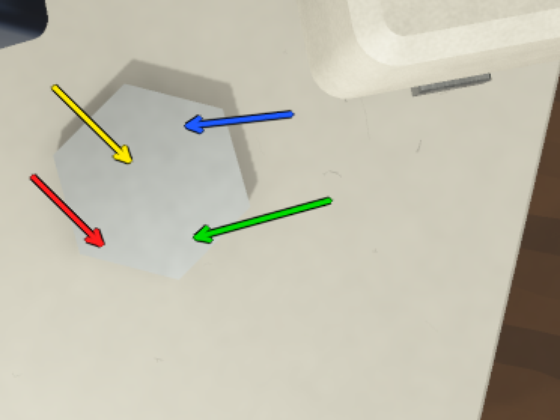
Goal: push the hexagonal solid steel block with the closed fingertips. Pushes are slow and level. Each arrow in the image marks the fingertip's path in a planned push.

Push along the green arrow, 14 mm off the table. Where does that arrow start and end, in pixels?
From (329, 200) to (196, 237)

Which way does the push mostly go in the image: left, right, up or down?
left

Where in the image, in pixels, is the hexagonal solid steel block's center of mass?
(150, 182)

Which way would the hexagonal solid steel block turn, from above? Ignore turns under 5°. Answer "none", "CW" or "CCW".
CW
